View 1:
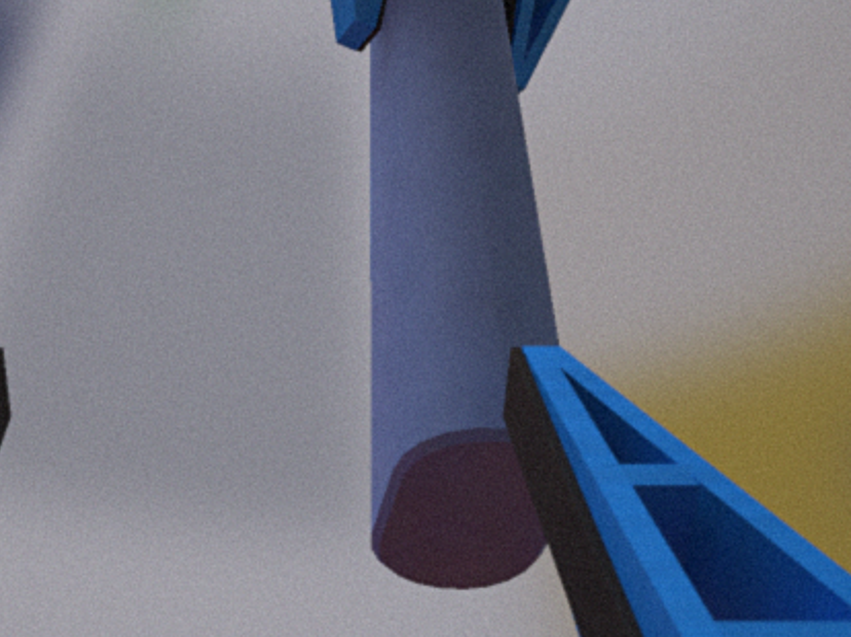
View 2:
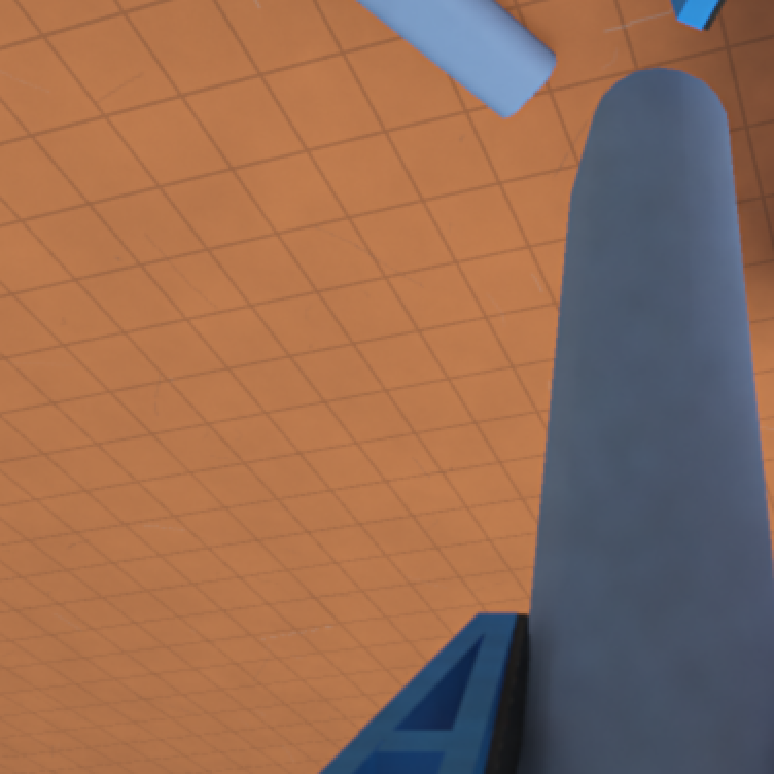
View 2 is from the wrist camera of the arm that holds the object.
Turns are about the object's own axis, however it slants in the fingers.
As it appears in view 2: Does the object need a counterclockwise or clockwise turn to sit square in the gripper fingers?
counterclockwise
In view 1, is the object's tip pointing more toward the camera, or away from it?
toward
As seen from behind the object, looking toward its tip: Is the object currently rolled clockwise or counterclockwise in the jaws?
clockwise
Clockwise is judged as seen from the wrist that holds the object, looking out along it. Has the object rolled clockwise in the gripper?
yes
